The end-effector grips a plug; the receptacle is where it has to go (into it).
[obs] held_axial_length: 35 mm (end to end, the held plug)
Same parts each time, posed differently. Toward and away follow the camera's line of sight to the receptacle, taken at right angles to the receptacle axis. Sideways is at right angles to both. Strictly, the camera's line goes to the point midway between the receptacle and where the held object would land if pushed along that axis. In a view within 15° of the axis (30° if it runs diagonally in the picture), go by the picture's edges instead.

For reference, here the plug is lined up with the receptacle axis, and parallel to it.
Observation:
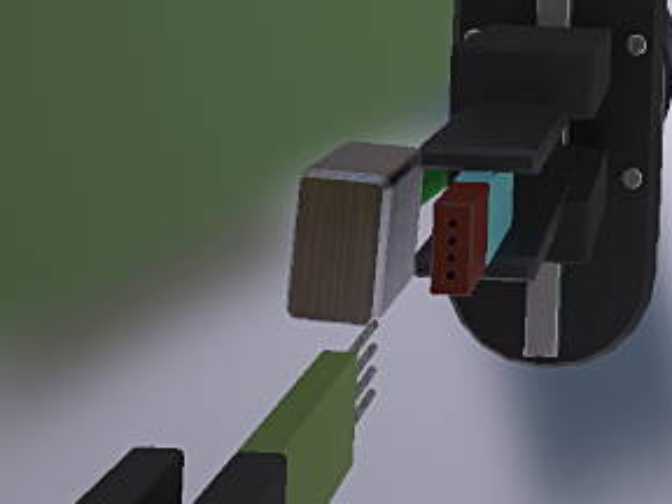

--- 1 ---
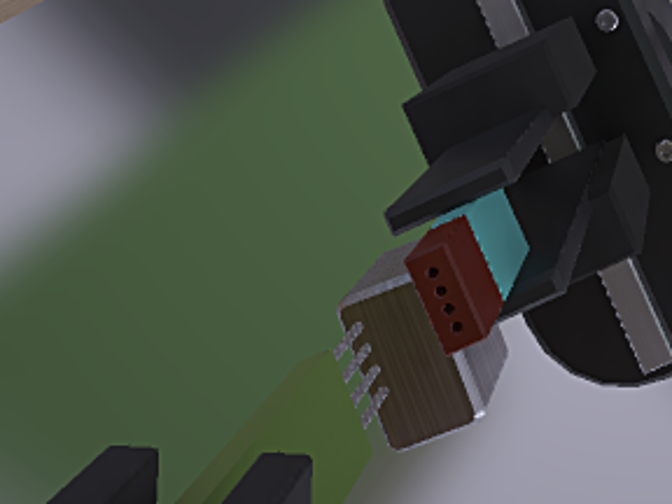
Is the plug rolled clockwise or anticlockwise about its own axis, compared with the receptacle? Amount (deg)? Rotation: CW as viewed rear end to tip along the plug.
clockwise, 2°
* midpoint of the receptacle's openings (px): (444, 300)
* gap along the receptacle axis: 12.0 mm

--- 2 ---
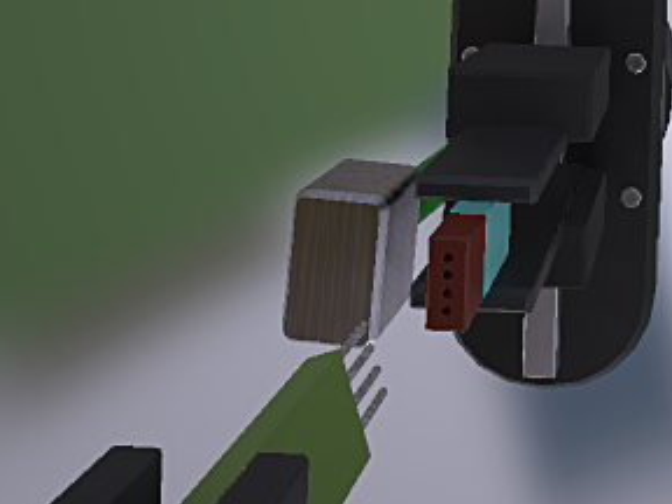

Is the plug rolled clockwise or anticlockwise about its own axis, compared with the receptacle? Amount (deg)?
anticlockwise, 19°

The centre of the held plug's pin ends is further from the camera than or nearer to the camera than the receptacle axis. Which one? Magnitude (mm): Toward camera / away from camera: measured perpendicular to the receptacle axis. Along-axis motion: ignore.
nearer, 3.7 mm
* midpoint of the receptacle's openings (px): (446, 285)
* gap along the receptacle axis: 23.7 mm

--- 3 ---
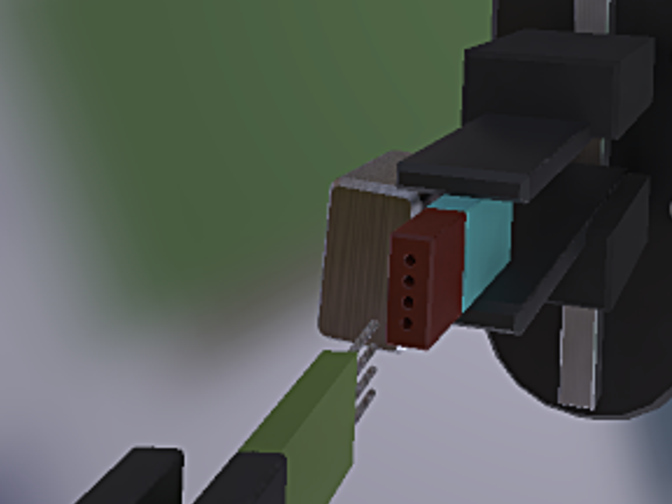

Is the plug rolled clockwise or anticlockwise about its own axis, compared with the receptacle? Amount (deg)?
0°
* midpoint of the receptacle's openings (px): (408, 292)
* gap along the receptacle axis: 7.6 mm

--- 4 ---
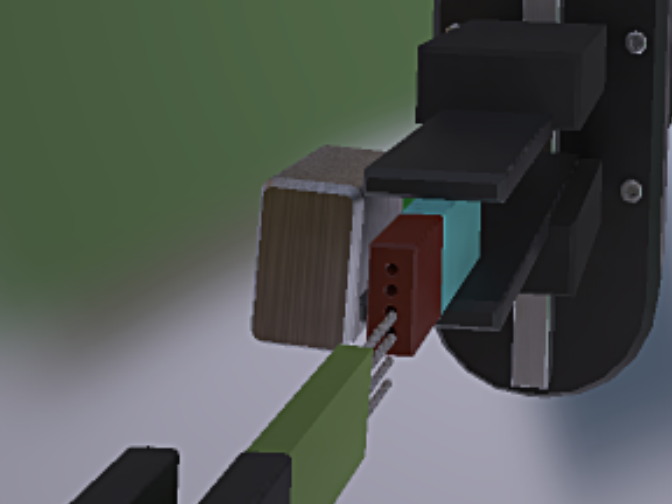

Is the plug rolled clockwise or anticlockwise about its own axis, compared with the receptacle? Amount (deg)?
clockwise, 3°
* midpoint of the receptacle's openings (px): (390, 301)
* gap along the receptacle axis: 6.5 mm

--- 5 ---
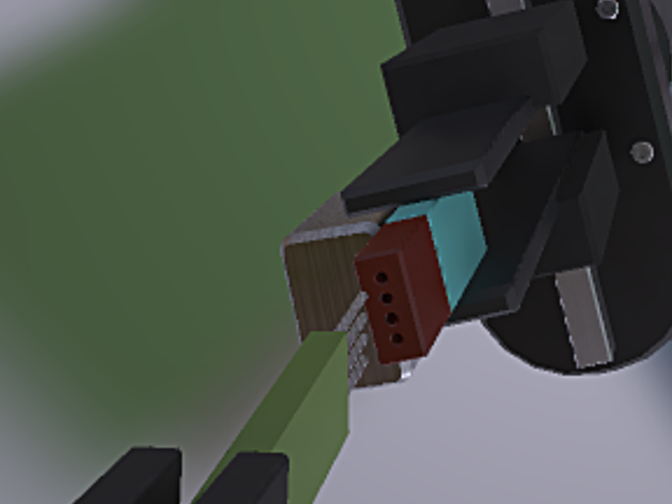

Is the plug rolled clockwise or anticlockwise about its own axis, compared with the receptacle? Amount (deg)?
clockwise, 15°

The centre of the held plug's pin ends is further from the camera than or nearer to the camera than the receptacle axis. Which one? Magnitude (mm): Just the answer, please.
nearer, 0.8 mm
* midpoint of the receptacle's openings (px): (388, 309)
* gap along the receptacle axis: 5.3 mm

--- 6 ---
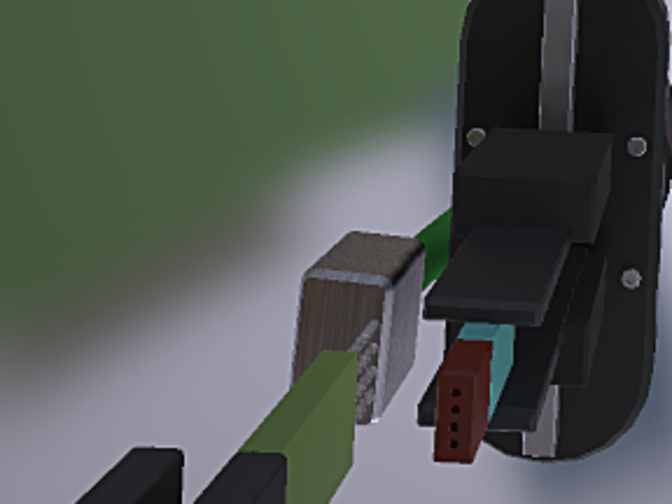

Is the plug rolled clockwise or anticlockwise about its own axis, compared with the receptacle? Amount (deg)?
anticlockwise, 1°

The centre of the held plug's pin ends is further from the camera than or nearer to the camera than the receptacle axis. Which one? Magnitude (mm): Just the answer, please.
nearer, 23.2 mm
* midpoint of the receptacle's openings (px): (454, 419)
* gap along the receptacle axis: 27.9 mm

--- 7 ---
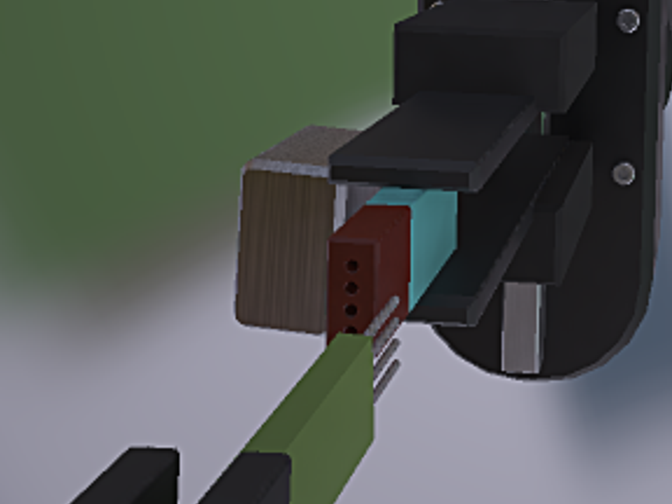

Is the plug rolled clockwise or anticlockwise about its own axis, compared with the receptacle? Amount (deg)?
0°
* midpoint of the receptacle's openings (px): (350, 299)
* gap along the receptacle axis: 0.5 mm
